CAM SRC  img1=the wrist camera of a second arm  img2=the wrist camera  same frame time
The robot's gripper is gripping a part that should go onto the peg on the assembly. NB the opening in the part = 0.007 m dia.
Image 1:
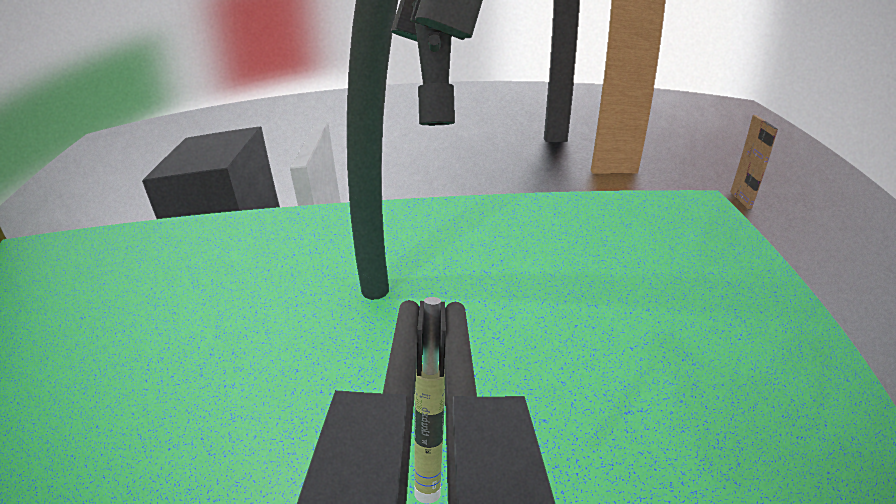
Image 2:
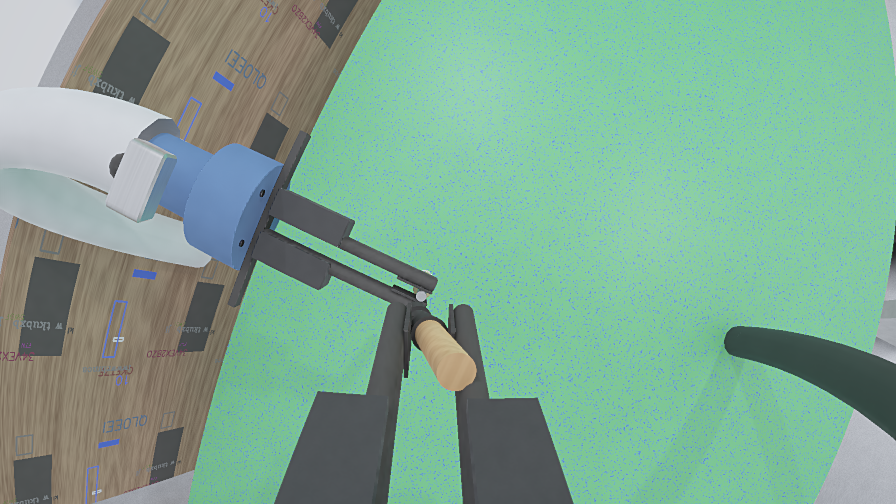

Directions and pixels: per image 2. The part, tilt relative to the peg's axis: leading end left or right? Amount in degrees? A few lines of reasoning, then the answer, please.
Leading end at (415, 313)
50 mm back along its center line: (432, 338)
If it were straight, that would be at (409, 339)
The difference has a component of 23.0 px right
At about 2.77 px/mm, that's 23.0 / 2.77 = 8.3 mm
Its back end leans asin(8.3 / 50) = 10° that way, so its leading end points left
Final answer: 10 degrees left
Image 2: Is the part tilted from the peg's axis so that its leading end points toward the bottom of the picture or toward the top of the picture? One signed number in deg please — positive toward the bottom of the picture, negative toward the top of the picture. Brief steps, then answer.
Leading end at (415, 313)
50 mm back along its center line: (432, 338)
If it were straight, that would be at (409, 339)
The difference has a component of 0.4 px toward the top of the picture
At about 2.67 px/mm, that's 0.4 / 2.67 = 0.1 mm
Its back end leans asin(0.1 / 50) = 0° that way
Final answer: 0
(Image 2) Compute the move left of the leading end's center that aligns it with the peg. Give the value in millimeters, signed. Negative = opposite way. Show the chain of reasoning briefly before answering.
Leading end at (415, 313), peg at (421, 296)
Gap along the axis ≈ 65.2 mm
Pushed straight on, it lands at (419, 294)
Its miss has a component of 1.9 px left
Scale that way ≈ 1.6 px/mm
Offset = 1.9 / 1.6 = 1.2 mm
Final answer: -1.2
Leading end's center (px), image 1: (437, 123)
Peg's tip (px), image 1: (432, 300)
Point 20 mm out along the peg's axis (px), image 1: (434, 250)
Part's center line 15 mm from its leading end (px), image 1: (435, 80)
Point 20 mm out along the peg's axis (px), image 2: (420, 301)
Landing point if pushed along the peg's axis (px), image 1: (430, 302)
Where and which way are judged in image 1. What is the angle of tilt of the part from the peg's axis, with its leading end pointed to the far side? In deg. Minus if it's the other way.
-9
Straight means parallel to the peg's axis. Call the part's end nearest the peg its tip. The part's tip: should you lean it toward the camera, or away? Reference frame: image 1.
away
